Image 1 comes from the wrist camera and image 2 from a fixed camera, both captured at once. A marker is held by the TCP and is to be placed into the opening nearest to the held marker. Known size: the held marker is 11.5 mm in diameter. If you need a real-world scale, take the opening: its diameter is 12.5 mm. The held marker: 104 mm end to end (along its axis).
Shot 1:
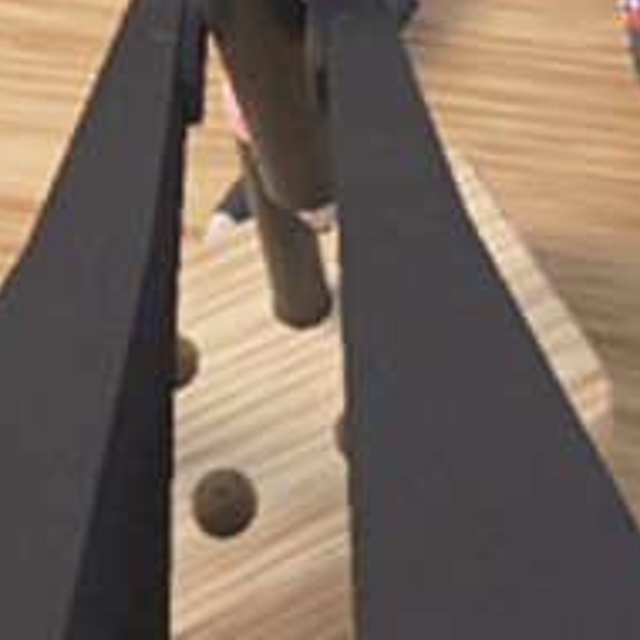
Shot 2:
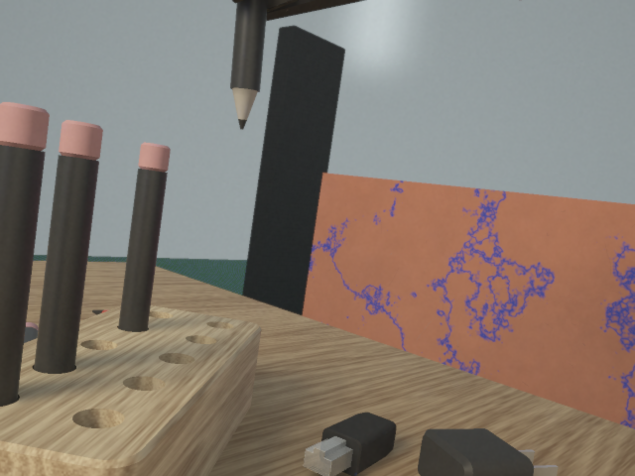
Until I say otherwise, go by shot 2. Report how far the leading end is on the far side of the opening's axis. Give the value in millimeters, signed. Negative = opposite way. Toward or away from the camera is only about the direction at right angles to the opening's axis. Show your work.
Shot 2: leading end at [241, 129], opening at [201, 339]
Shot 1: leading end at [326, 231], opening at [367, 433]
Let g be the gap along the axis, d the offset away from shot 2's camera, and s the offset to the right in shot 2
s ≈ 4.7 mm
In shot 2 it looks 80.9 mm out along the axis: 0.97 g + 0.26 d = 80.9
In shot 1 it looks -1.2 mm across the axis (right is positive): 0.85 d + 0.53 s = -1.2
Solving: g = 84.6 mm, d = -4.3 mm
=> -4.3
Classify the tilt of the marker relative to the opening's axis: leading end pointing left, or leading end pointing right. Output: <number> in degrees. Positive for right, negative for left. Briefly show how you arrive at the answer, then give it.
Leading end at [241, 129]
30 mm back along its center line: [248, 49]
If it were straight, that would be at [252, 51]
The difference has a component of 4.2 px left
At about 2.66 px/mm, that's 4.2 / 2.66 = 1.6 mm
Its upper end leans asin(1.6 / 30) = 3° that way, so its leading end points right
=> 3
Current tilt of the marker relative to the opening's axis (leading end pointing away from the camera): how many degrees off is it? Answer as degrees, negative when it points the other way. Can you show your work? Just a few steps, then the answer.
Leading end at [241, 129]
30 mm back along its center line: [248, 49]
If it were straight, that would be at [252, 51]
The difference has a component of 1.1 px towards the camera
At about 0.62 px/mm, that's 1.1 / 0.62 = 1.8 mm
Its upper end leans asin(1.8 / 30) = 3° that way, so its leading end points away from the camera
=> 3
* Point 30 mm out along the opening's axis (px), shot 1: [355, 361]
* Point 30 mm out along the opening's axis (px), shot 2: [211, 266]
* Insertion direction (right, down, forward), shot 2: [-0.14, 0.99, 0.07]
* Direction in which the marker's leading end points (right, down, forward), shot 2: [-0.10, 0.99, 0.13]
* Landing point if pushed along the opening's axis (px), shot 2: [212, 343]
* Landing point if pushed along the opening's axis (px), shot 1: [366, 468]
